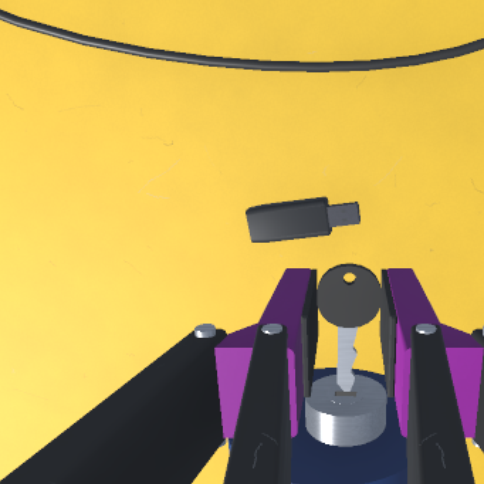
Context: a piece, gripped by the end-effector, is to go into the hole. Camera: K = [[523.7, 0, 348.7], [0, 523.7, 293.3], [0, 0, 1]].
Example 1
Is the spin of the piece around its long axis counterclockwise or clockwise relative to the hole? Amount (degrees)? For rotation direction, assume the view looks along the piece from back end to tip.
Hard to tell from this view: somewhere between 23° clockwise and 10° counterclockwise. A closer look or another angle would help.

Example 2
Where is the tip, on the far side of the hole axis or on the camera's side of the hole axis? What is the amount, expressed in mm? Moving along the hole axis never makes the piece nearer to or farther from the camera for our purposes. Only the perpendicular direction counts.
0.5 mm to the far side

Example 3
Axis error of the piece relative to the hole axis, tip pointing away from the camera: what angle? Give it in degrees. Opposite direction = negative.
-2

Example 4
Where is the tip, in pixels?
(347, 389)

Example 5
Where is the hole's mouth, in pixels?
(345, 393)

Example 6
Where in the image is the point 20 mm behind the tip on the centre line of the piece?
(348, 335)

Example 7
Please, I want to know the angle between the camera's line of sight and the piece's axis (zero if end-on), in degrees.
61

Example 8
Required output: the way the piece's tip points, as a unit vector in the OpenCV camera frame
[-0.02, 0.95, 0.32]

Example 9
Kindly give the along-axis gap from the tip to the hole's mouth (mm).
1.3

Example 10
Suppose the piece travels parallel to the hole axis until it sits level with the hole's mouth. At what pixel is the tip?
(347, 393)
